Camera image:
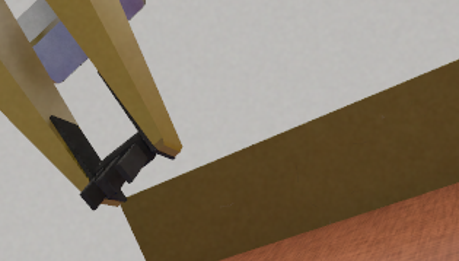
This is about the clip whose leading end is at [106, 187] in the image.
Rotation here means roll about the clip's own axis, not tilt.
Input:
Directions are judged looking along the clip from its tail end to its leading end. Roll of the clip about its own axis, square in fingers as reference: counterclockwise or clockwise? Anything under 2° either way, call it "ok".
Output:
Counterclockwise
